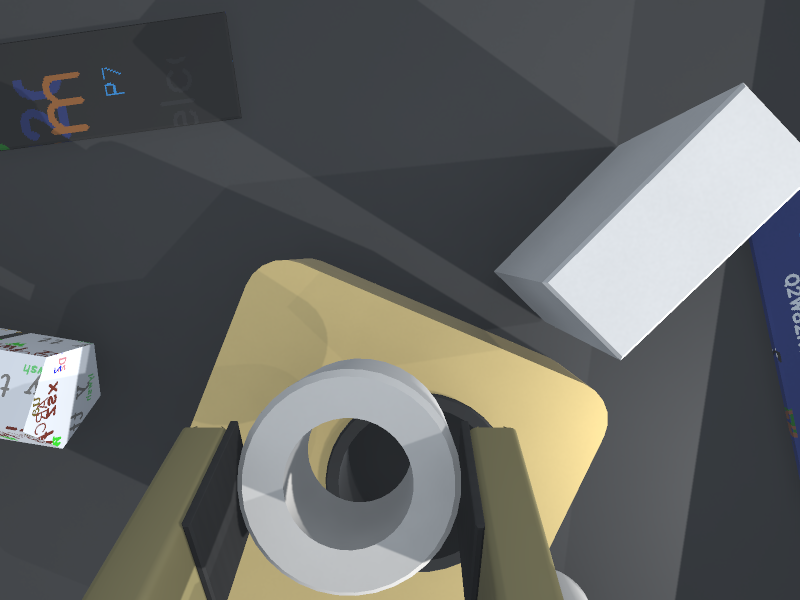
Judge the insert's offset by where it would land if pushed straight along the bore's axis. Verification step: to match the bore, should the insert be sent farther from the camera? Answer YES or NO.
YES

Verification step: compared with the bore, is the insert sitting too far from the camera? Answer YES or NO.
NO

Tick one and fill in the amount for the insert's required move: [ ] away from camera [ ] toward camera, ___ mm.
Away from camera, 12.5 mm

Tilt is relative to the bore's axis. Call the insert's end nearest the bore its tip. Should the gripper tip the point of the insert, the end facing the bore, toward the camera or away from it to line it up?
Toward the camera

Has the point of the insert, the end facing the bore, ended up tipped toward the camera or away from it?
Away from it

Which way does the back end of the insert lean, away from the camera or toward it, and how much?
Toward the camera, 8 degrees.

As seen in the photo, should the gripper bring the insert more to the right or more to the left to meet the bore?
It should bring it more to the right.

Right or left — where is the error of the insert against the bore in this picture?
Left

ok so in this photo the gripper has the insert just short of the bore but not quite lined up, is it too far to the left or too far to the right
too far to the left
